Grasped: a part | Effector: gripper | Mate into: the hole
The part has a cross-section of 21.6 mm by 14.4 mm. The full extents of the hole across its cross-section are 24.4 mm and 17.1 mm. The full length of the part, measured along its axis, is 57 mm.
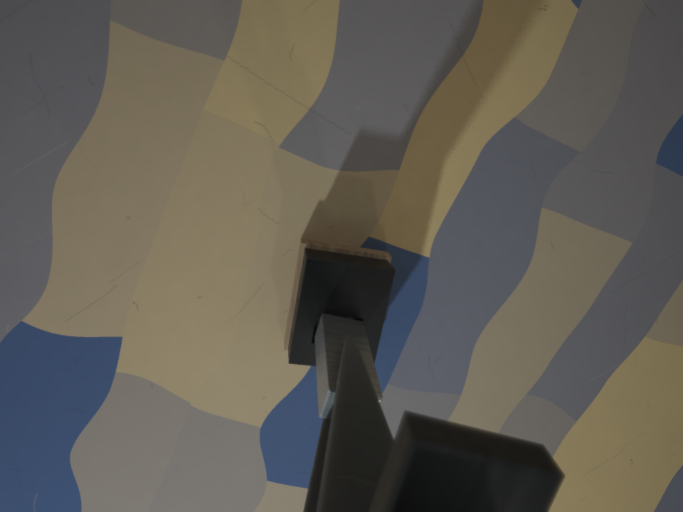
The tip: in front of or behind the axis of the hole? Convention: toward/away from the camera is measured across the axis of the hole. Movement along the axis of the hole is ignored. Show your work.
Tip at [338, 328], hole at [337, 330]
Gap along the axis ≈ 2.0 mm
Pushed straight in, it lands at [338, 326]
Its miss has a component of 3.6 px toward the viewer
Scale that way ≈ 1.76 px/mm
Offset = 3.6 / 1.76 = 2.0 mm
=> In front
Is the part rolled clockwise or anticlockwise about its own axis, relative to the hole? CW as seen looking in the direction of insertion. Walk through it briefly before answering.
Across its tip, its midline runs from [319, 324] to [357, 332]
Matched to the hole, that would run from [319, 326] to [357, 330]
So it's rolled about 5° clockwise
=> Clockwise
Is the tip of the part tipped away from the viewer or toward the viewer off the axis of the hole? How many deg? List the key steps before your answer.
If it were straight, the part would be seen about 27° from end-on
It's seen about 33° from end-on
Its back end leans 33 - 27 = 6° away from the viewer, so its tip points toward the viewer
=> 6 degrees toward
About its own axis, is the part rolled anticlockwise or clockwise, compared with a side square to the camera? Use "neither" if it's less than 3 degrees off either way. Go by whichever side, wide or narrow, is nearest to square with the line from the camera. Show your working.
Across its tip, its midline runs from [319, 324] to [357, 332]
Square to the camera, that would run from [319, 331] to [357, 325]
So it's rolled about 24° clockwise
=> Clockwise
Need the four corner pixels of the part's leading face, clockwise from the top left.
[323, 314], [360, 321], [353, 342], [316, 335]
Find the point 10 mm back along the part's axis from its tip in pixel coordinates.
[340, 339]
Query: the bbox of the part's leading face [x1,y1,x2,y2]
[316, 314, 360, 342]
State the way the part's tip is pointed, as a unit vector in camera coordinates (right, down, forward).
[-0.09, -0.38, 0.92]
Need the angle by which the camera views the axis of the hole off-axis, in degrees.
27
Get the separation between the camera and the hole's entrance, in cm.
21.4 cm
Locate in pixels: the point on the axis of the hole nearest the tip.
[337, 332]
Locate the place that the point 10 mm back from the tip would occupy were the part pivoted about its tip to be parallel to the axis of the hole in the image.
[341, 337]
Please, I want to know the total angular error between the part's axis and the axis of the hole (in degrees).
7
